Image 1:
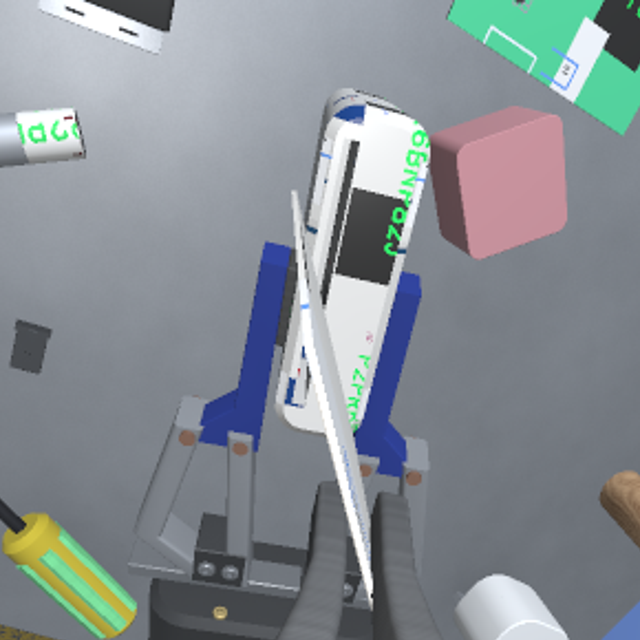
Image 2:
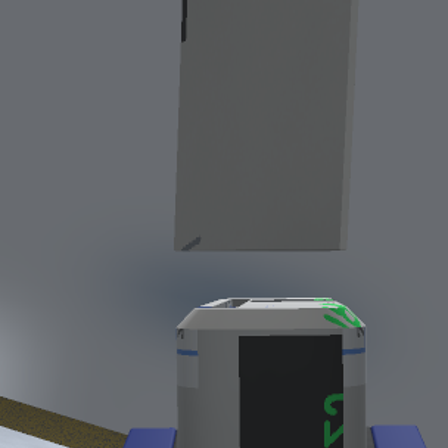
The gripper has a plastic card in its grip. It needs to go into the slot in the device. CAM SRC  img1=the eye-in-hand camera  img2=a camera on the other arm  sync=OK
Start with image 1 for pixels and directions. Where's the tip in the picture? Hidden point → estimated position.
(325, 326)

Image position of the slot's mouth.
(322, 285)

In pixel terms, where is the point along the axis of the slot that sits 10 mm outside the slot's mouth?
(322, 298)

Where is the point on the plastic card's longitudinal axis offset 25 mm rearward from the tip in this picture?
(333, 371)

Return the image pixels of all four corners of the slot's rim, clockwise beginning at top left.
(344, 137), (360, 141), (304, 405), (291, 403)

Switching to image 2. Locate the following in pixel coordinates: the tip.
(247, 251)

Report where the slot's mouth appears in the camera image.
(234, 302)

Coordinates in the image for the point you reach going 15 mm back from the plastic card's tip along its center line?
(252, 133)

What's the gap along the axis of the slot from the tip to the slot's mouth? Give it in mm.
6.8 mm

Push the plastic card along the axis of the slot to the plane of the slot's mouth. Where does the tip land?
(248, 303)

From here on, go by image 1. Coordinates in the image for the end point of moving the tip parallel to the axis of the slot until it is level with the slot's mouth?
(325, 316)

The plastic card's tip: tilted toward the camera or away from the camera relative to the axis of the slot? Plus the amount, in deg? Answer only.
1° toward

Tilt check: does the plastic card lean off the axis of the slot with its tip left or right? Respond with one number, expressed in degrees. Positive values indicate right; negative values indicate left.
-3

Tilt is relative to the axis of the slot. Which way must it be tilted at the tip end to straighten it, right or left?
right

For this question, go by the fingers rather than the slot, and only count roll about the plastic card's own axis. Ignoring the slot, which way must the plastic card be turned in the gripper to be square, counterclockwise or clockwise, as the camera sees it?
It must be turned clockwise in the gripper.

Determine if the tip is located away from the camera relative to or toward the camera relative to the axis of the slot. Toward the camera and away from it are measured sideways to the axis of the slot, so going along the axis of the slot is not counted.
away

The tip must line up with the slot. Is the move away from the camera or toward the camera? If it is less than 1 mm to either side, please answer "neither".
toward

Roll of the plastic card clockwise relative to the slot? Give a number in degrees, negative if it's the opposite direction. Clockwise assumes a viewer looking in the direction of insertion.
-25

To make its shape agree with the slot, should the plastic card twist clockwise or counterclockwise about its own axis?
clockwise

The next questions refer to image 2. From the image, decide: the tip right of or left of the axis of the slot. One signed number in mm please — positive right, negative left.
1.8
